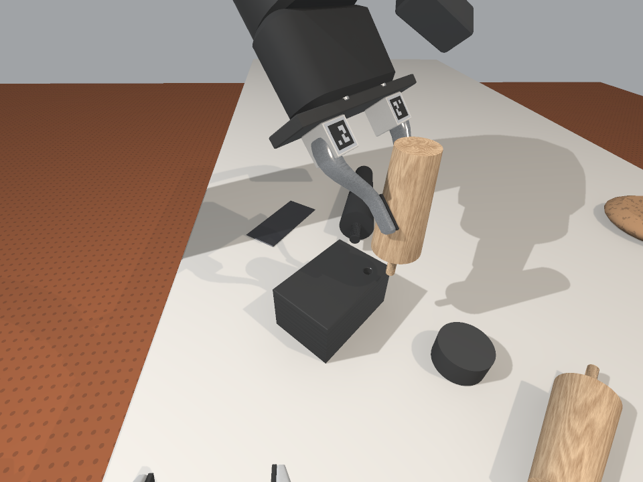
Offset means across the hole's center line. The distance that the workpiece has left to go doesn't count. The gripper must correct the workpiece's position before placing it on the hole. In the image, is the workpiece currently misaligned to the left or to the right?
To the right

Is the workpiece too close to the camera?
Yes.

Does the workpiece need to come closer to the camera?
No.

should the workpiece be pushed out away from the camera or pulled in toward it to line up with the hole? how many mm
pushed out away from the camera, 7 mm
